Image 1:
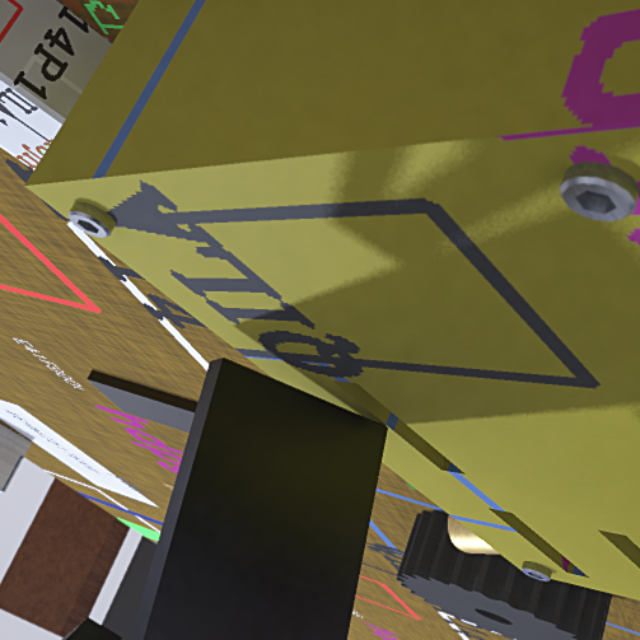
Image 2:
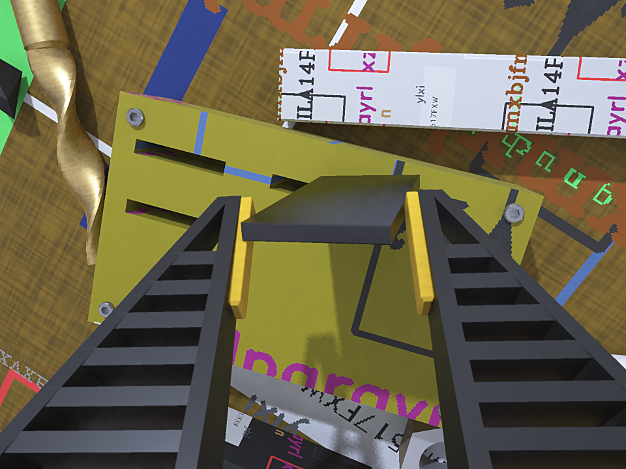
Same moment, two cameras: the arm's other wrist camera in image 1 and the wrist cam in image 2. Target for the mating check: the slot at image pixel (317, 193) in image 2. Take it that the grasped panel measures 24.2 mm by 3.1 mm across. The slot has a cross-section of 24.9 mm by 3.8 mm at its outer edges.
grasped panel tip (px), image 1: (302, 394)
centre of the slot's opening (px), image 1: (402, 429)
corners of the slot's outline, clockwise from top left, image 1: (332, 380), (357, 383), (465, 474), (441, 470)
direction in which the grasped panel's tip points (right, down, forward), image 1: [0.22, -0.86, 0.46]
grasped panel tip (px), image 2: (369, 181)
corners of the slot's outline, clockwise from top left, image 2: (272, 173), (367, 198), (363, 213), (269, 188)
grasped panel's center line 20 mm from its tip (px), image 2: (351, 197)
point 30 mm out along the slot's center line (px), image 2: (295, 211)
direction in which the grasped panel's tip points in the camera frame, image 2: [0.29, -0.26, 0.92]
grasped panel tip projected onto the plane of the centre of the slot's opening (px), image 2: (369, 180)
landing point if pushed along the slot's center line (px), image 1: (308, 380)

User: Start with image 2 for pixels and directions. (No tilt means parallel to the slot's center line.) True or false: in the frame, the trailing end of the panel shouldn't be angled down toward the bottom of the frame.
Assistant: True

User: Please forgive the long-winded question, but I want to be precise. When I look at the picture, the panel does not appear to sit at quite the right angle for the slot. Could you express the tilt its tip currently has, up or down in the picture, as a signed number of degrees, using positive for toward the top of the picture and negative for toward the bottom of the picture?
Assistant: +4°

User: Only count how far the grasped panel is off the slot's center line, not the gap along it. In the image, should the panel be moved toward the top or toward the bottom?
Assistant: Bottom

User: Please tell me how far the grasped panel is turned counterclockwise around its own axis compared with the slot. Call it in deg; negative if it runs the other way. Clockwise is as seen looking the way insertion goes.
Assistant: 16

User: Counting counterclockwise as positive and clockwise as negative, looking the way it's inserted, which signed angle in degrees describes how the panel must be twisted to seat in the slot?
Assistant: -16°

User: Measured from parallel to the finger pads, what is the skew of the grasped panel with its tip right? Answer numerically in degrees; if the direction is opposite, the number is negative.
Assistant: 14

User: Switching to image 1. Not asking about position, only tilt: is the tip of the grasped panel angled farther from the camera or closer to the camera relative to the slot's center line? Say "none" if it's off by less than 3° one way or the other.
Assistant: none

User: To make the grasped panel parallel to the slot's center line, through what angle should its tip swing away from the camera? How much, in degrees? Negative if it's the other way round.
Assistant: 1
